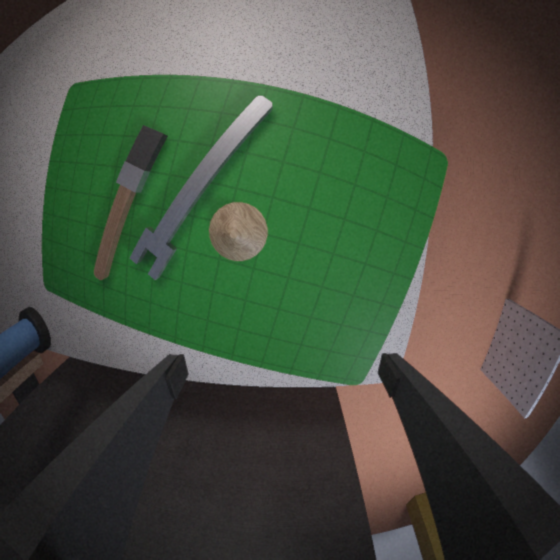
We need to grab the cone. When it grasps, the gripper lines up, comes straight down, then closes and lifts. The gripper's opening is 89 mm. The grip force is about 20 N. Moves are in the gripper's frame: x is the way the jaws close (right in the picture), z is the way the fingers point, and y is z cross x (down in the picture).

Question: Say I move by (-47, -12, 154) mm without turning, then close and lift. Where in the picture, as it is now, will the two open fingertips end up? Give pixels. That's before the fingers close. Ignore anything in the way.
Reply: (194, 262) and (279, 261)

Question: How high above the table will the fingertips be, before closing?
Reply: 15 mm

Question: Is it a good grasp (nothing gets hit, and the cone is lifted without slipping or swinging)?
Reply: No.

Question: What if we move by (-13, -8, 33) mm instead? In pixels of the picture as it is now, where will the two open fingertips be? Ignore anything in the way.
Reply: (183, 317) and (340, 318)

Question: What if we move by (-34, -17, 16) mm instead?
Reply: (134, 313) and (305, 316)

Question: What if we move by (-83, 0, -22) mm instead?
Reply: (45, 365) and (184, 397)

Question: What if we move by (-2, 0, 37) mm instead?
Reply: (203, 327) and (354, 326)
